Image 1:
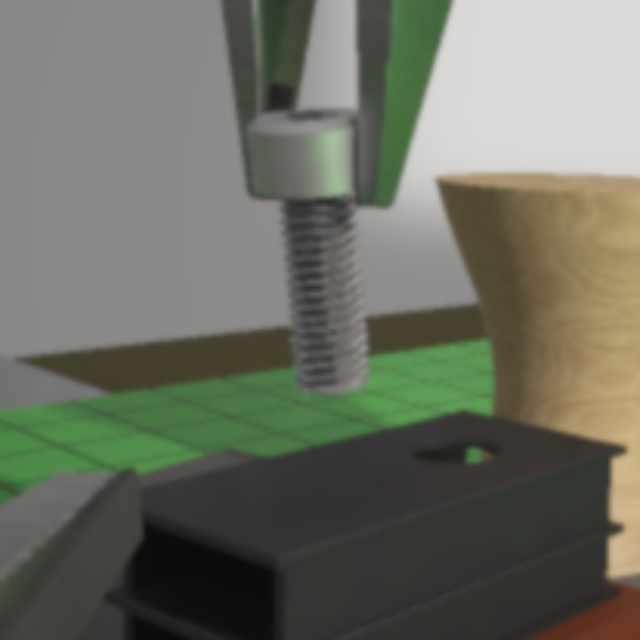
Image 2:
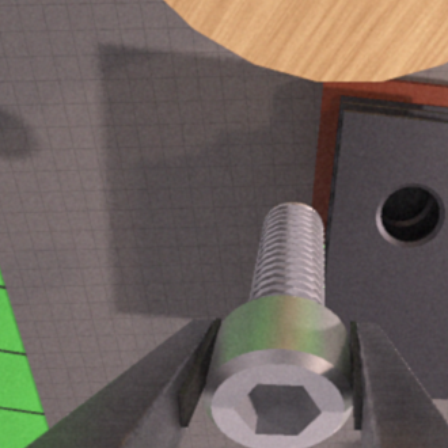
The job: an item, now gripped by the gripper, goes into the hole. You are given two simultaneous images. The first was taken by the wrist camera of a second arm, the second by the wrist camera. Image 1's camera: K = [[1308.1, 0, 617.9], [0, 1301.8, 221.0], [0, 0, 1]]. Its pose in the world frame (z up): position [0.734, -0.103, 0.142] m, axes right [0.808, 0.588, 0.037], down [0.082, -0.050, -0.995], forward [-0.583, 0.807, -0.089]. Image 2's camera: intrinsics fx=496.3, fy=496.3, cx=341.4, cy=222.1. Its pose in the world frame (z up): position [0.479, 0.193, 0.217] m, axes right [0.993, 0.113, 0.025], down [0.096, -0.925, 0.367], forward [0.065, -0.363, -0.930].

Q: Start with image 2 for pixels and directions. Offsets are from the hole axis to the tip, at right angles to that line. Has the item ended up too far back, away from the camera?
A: No
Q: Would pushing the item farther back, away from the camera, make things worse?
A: No
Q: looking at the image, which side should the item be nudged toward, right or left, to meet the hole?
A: right
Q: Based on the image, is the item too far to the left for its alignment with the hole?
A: Yes
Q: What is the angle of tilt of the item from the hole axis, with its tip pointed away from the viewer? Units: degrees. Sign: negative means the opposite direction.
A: -10
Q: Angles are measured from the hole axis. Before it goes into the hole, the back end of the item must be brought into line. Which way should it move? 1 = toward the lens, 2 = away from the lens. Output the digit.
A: 1
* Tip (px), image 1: (333, 382)
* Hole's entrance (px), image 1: (453, 449)
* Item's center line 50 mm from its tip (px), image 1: (317, 200)
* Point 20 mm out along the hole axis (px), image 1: (455, 371)
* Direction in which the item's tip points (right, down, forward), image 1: [0.03, 0.97, 0.24]
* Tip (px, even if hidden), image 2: (293, 226)
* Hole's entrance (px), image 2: (410, 216)
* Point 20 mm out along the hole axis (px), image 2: (420, 238)
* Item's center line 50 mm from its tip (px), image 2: (284, 334)
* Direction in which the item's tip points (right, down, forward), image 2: [-0.04, -0.52, 0.86]
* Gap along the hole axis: 11 mm
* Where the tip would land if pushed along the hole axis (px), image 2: (295, 214)
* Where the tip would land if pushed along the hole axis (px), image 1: (332, 424)
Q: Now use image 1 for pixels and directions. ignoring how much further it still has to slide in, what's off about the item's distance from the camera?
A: it's too far
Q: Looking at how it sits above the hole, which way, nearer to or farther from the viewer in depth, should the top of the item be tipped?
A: Away from the viewer
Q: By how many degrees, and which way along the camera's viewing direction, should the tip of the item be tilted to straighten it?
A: 8° toward the camera
